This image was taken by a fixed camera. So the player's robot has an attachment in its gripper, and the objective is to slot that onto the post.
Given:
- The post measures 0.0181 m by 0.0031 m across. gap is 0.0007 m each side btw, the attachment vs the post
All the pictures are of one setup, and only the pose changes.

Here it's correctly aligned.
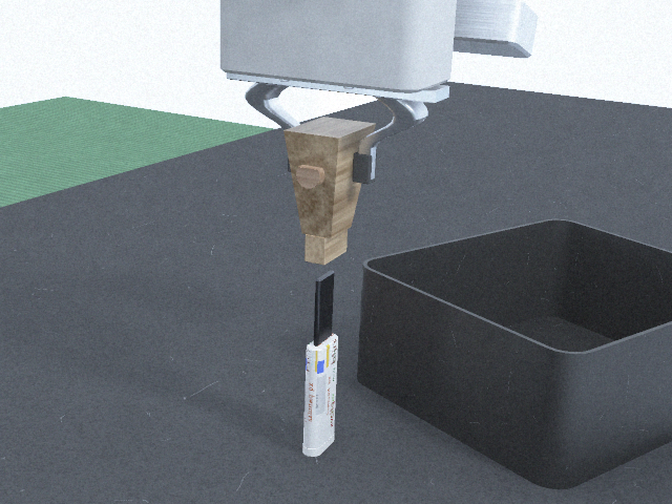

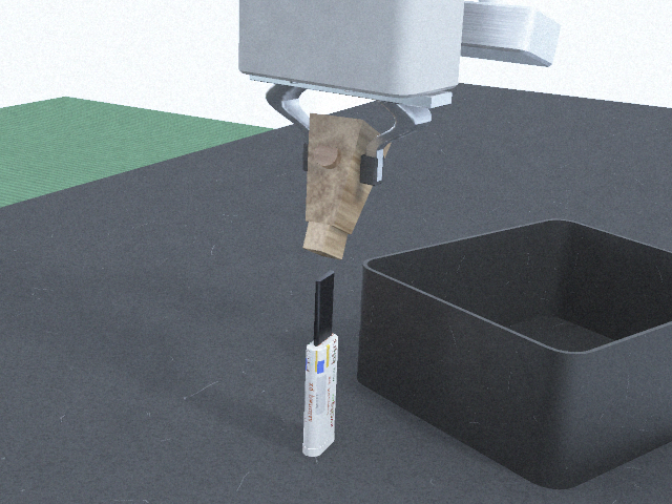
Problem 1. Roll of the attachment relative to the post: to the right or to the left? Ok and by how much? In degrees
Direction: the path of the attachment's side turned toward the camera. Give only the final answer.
0 degrees
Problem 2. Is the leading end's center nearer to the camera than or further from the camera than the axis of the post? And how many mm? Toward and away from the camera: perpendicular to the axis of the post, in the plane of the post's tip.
0.5 mm nearer
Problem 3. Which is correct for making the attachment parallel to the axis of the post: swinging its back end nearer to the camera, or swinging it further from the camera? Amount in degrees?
23 degrees nearer
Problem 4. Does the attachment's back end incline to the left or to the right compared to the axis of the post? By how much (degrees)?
11 degrees right
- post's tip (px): [325, 274]
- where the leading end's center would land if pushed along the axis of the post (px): [321, 275]
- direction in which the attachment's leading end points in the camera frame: [-0.22, 0.97, -0.08]
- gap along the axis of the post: 11.3 mm

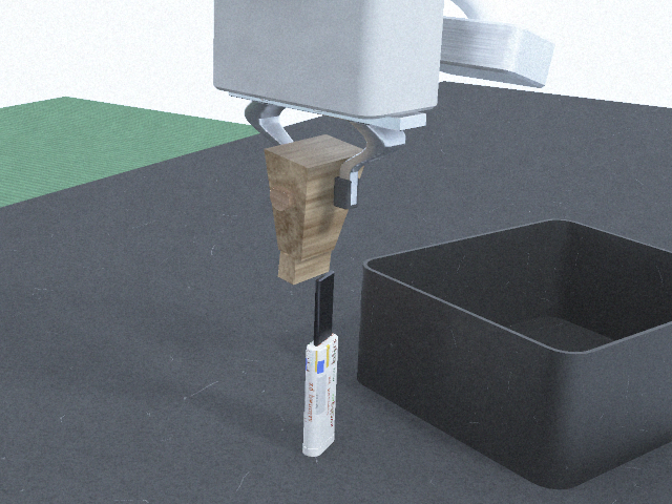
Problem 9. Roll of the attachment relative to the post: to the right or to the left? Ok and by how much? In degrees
16 degrees left
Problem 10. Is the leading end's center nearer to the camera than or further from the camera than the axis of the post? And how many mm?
3.9 mm nearer
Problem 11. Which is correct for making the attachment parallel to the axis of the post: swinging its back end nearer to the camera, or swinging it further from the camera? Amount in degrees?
7 degrees further
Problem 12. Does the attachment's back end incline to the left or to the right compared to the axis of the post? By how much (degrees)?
4 degrees right
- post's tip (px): [325, 274]
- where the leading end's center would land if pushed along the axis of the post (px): [303, 276]
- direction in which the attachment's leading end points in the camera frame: [-0.11, 0.90, 0.42]
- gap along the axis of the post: 1.3 mm

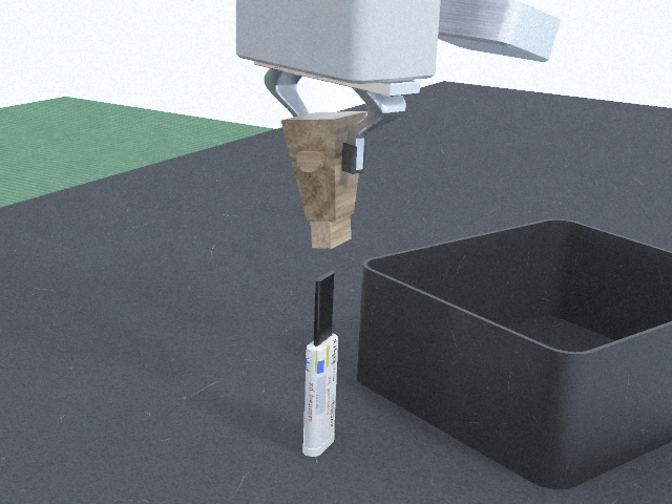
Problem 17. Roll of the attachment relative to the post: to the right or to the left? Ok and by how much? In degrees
2 degrees right
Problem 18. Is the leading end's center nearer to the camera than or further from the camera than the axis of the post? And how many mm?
16.0 mm further
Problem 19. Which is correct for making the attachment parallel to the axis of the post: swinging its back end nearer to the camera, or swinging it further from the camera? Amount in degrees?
6 degrees nearer
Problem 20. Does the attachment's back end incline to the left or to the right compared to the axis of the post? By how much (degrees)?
5 degrees left
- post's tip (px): [325, 274]
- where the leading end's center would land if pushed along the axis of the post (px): [331, 264]
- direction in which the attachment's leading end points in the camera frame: [0.05, 0.98, 0.21]
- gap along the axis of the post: 12.0 mm

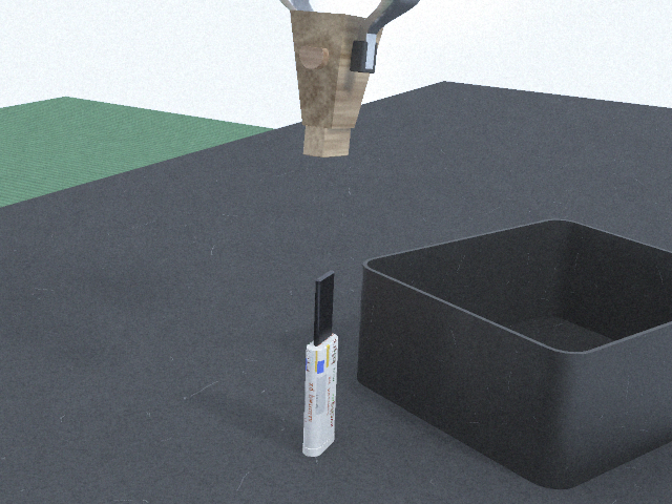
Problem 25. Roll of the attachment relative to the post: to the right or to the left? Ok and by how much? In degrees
3 degrees left
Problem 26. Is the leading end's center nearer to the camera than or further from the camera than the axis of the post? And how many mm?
4.3 mm nearer
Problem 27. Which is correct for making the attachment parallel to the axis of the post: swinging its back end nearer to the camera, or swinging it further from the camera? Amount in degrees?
7 degrees nearer
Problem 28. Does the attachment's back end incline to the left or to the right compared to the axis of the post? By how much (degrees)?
3 degrees right
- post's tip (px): [325, 274]
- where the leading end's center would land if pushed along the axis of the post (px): [321, 277]
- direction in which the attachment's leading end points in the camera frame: [-0.09, 0.98, 0.19]
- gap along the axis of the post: 64.2 mm

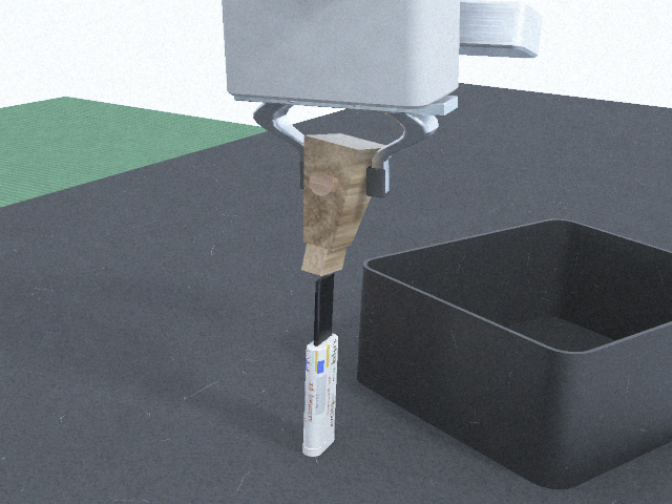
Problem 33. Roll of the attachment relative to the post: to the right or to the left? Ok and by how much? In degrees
0 degrees
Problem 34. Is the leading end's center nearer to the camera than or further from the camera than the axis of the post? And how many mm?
3.7 mm nearer
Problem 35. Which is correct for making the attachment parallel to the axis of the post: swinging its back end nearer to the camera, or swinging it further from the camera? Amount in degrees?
5 degrees nearer
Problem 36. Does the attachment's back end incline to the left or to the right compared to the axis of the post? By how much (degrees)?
9 degrees right
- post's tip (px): [325, 274]
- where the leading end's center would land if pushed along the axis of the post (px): [321, 277]
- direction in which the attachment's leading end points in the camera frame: [-0.20, 0.95, 0.22]
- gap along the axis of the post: 4.0 mm

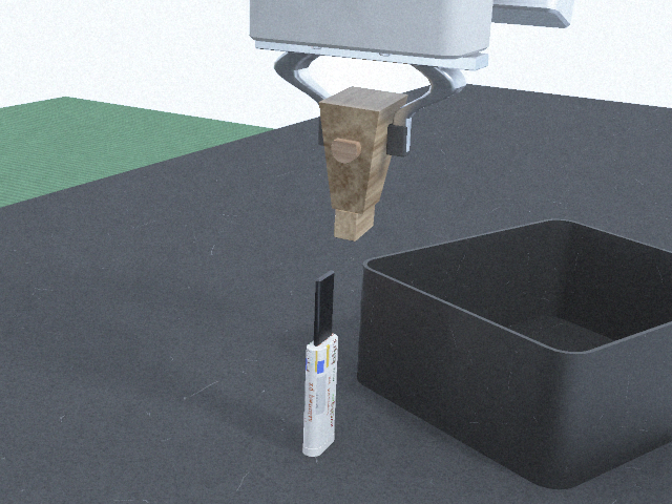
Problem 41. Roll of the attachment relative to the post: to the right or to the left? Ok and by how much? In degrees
4 degrees right
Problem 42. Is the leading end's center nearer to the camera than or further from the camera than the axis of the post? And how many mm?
11.4 mm nearer
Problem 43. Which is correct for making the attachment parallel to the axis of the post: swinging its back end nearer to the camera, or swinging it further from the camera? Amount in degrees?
3 degrees further
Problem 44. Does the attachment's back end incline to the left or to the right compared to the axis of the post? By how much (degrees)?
2 degrees right
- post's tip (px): [325, 274]
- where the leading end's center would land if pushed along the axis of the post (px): [351, 283]
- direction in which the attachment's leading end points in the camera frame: [-0.07, 0.93, 0.36]
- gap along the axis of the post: 27.7 mm

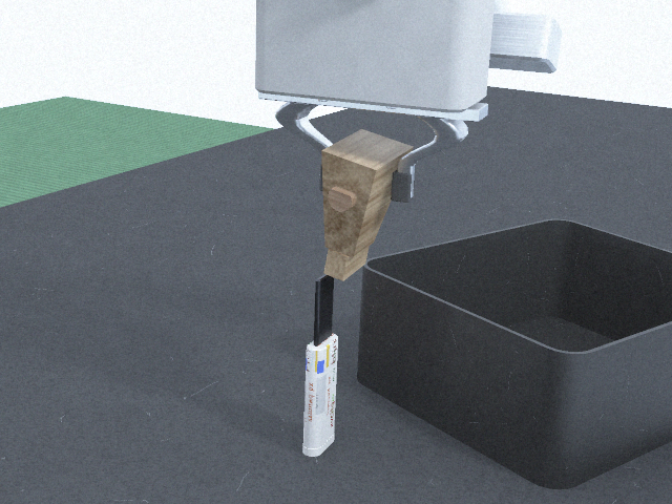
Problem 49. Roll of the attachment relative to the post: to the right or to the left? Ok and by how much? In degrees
1 degree left
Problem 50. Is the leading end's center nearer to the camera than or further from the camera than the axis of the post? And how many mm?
2.1 mm further
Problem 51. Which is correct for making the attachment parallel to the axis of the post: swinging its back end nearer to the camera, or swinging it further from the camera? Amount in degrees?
9 degrees further
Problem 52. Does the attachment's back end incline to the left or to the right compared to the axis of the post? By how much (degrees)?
8 degrees right
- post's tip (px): [325, 274]
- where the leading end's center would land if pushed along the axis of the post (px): [344, 274]
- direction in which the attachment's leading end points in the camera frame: [-0.17, 0.88, 0.45]
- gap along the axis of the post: 3.2 mm
